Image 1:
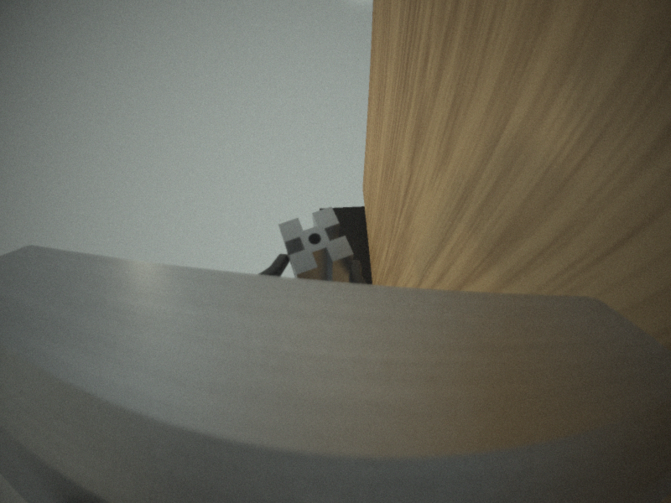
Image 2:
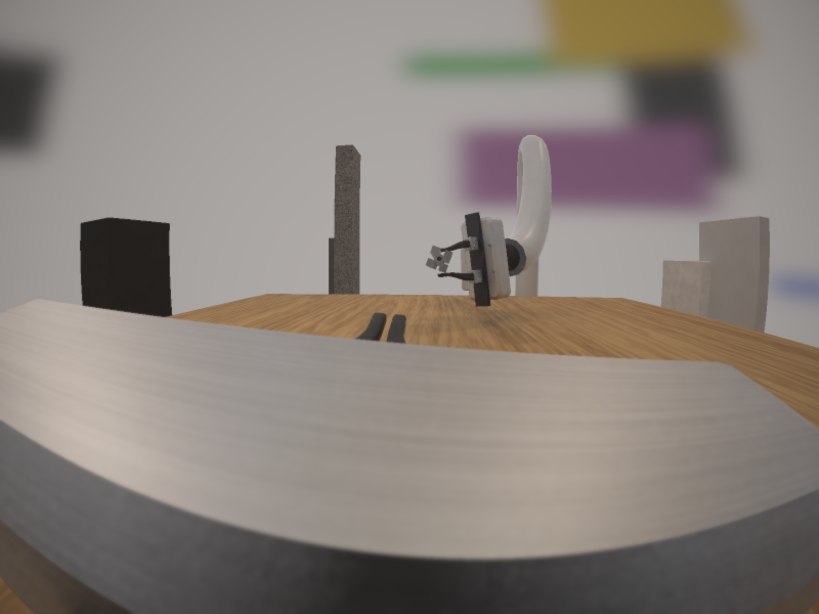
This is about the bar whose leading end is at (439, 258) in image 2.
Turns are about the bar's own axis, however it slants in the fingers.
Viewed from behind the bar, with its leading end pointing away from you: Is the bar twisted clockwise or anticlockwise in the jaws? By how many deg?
anticlockwise, 26.7°
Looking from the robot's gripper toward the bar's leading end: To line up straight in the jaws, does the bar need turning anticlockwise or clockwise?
clockwise
